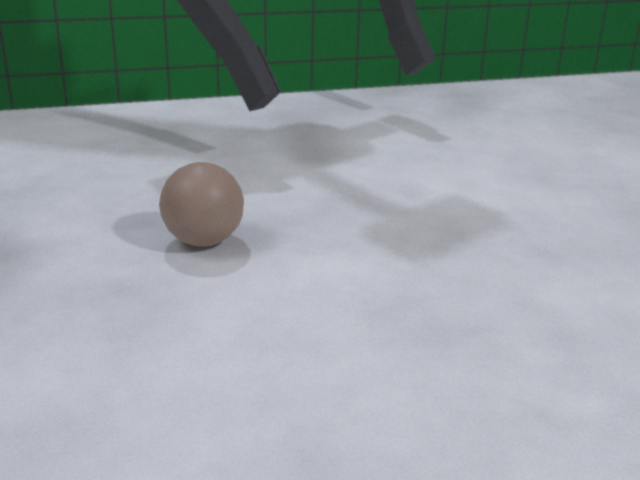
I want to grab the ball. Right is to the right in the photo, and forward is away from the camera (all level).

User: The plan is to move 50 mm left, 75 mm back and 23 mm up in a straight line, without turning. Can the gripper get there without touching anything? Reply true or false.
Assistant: true
